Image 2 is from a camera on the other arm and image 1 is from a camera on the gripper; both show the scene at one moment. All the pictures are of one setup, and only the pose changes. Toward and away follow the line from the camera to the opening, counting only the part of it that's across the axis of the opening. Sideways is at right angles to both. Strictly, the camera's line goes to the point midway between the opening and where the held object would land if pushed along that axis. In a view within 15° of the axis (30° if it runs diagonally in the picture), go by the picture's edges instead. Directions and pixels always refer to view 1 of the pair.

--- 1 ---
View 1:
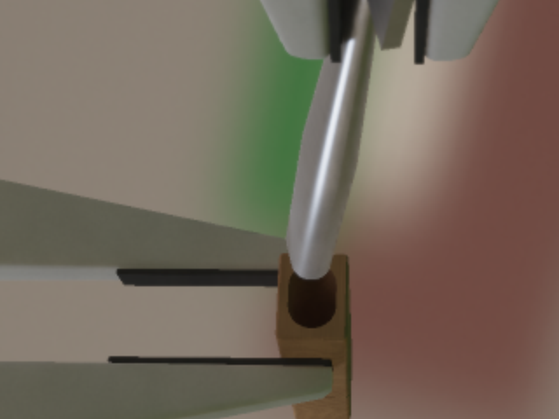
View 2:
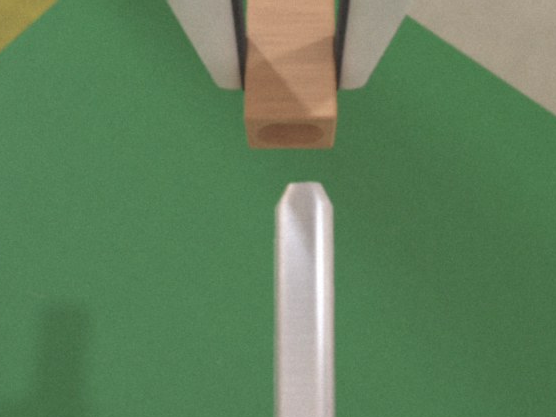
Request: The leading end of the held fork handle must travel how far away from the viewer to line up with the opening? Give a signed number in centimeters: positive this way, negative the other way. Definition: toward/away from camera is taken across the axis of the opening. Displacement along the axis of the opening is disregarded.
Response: -0.2

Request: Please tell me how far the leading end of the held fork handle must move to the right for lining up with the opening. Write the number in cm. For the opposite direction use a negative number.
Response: 0.0
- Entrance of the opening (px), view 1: (312, 295)
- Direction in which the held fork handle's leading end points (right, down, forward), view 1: [-0.12, 0.31, 0.94]
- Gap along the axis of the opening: 1.0 cm

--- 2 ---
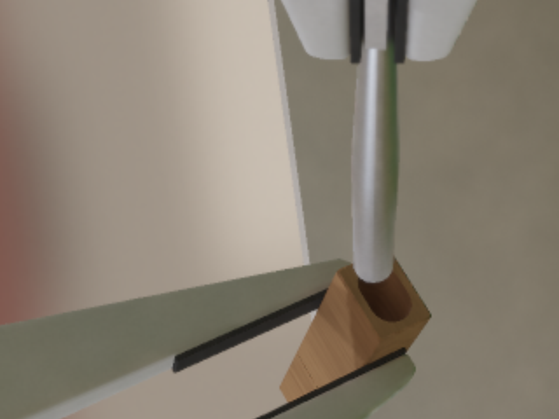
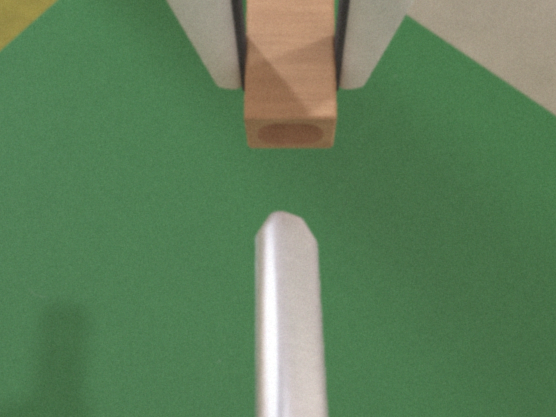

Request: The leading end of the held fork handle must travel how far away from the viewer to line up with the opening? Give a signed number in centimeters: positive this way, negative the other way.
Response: 0.8

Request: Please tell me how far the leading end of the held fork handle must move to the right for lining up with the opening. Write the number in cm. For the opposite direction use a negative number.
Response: 0.4
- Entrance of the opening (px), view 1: (384, 293)
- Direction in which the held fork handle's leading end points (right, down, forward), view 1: [0.01, 0.32, 0.95]
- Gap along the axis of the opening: 2.0 cm

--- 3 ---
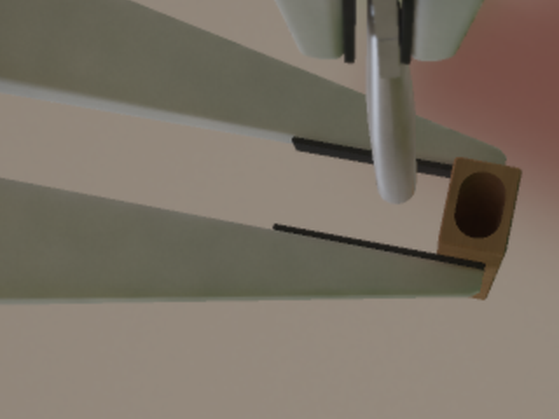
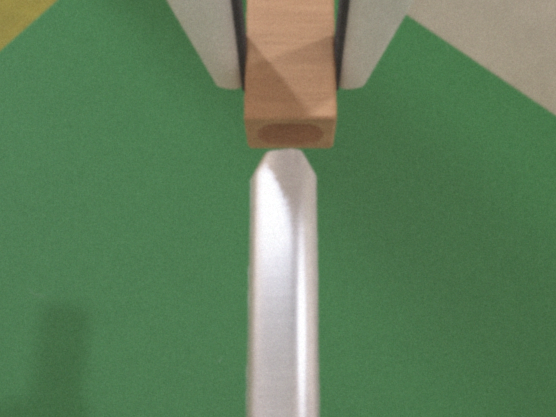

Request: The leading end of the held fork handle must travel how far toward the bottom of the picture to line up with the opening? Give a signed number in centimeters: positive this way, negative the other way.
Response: 0.2

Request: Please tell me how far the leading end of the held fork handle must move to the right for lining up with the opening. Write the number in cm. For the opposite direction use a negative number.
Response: 1.5
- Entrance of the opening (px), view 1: (480, 205)
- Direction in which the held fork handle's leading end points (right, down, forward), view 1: [0.05, 0.11, 0.99]
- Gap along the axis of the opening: 1.1 cm

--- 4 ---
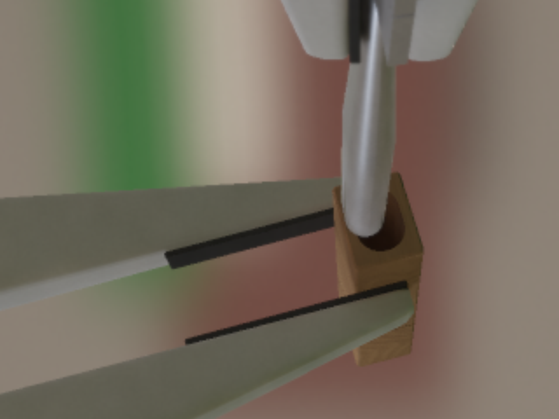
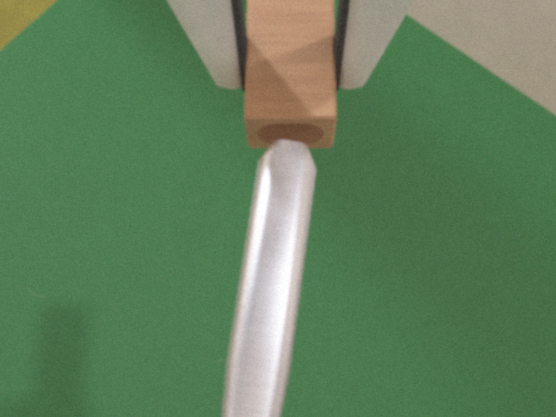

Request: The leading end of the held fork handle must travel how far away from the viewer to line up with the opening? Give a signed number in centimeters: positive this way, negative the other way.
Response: 0.1

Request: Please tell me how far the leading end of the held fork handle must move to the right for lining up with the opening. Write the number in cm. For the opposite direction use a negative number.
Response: 0.3
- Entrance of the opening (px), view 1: (377, 218)
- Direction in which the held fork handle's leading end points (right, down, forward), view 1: [-0.02, 0.19, 0.98]
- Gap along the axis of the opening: 0.4 cm

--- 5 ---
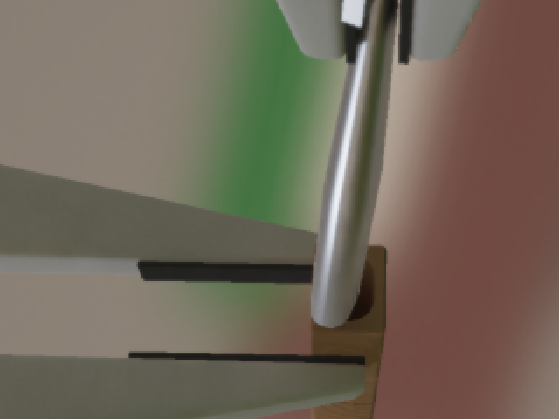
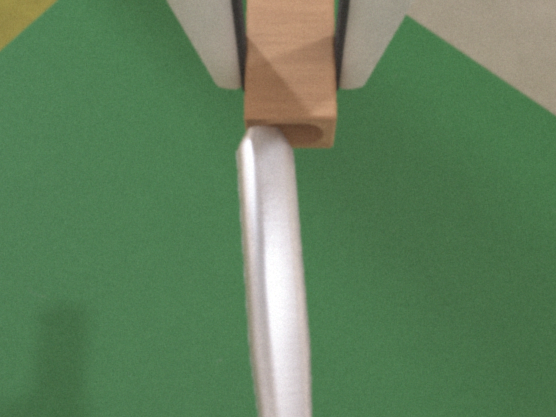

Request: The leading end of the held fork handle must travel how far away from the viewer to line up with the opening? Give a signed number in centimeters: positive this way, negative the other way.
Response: 0.5

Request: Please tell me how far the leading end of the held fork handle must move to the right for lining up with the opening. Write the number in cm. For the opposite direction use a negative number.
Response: 0.2
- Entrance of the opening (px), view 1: (349, 287)
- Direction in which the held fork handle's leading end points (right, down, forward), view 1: [-0.09, 0.44, 0.89]
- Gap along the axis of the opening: 0.1 cm
